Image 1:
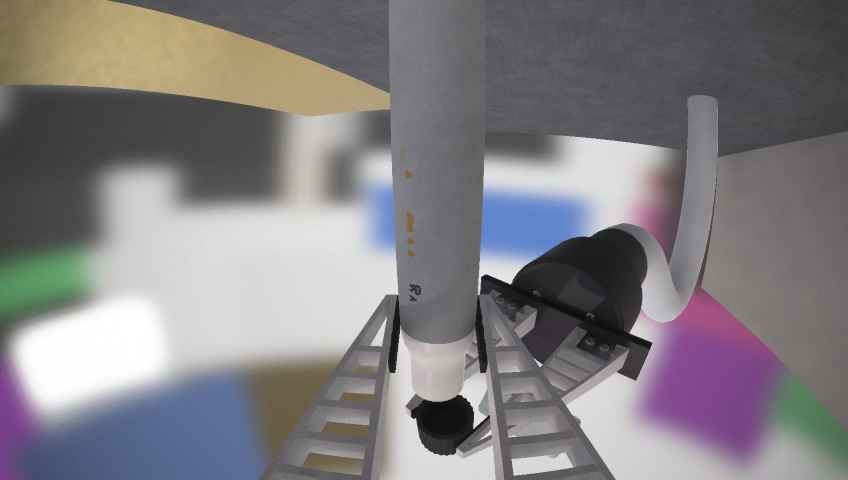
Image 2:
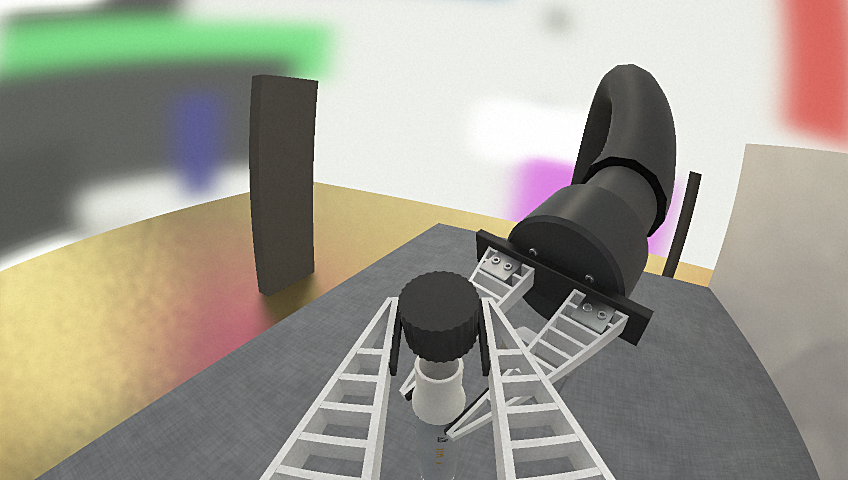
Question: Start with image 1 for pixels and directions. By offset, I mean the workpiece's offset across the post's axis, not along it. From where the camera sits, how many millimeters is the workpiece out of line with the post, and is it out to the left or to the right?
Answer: 2.7 mm, to the right
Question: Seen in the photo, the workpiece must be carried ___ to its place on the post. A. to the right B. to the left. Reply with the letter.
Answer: B
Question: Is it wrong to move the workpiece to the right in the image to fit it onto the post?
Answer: Yes
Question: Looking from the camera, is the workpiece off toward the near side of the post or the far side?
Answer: Far side
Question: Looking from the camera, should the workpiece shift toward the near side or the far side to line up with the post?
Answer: Near side
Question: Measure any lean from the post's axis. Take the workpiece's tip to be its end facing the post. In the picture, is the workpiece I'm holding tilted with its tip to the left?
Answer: Yes
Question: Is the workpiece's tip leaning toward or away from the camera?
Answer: It's leaning toward the camera.
